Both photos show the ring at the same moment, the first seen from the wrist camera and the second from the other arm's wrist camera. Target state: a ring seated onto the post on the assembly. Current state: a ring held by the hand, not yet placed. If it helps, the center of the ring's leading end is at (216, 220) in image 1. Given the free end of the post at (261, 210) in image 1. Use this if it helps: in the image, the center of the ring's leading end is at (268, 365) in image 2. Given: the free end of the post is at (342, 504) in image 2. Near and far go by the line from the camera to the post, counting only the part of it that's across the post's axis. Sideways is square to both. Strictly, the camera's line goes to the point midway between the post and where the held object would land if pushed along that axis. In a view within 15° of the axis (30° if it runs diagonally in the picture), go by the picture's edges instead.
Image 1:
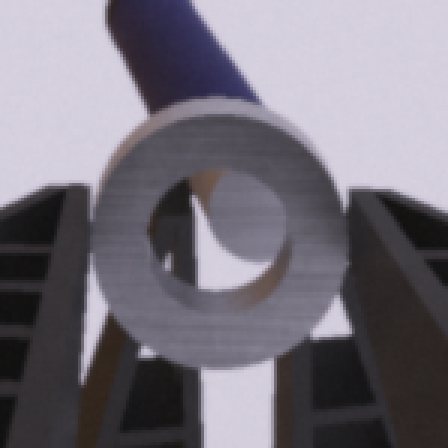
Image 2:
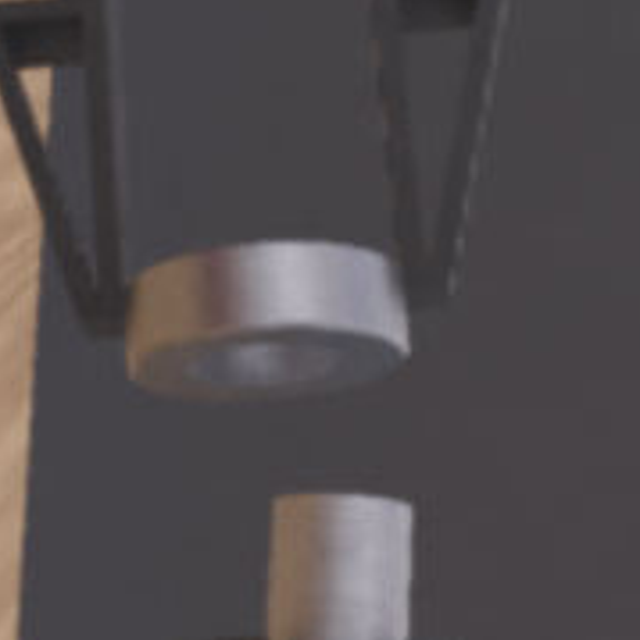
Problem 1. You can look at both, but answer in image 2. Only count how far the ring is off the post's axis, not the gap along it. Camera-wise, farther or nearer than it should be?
Farther

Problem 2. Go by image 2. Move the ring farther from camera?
No

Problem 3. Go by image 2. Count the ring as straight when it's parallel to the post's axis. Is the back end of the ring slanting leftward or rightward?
It slants leftward.

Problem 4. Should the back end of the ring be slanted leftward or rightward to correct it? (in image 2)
It should be slanted rightward.

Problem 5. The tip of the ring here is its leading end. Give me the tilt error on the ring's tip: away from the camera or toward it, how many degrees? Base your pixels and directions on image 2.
Toward the camera, 4°

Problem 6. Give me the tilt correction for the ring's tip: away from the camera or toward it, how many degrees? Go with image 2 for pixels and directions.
Away from the camera, 4°

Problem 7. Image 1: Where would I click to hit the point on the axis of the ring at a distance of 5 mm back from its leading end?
(219, 238)

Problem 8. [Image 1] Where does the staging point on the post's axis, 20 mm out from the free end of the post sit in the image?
(314, 300)

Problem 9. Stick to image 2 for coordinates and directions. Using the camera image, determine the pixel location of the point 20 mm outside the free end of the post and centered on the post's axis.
(354, 220)

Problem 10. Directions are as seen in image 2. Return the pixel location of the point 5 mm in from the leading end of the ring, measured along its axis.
(263, 298)

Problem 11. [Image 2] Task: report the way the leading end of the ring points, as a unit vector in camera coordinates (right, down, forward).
[0.07, 0.92, -0.39]

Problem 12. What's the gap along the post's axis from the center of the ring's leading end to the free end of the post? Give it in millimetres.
9.8 mm

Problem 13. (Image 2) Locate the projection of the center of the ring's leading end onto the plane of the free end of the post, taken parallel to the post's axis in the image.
(261, 505)

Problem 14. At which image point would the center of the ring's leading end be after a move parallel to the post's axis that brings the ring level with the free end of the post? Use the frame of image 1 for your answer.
(196, 180)

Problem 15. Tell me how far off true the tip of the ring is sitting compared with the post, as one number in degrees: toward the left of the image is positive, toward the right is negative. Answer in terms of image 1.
-5°
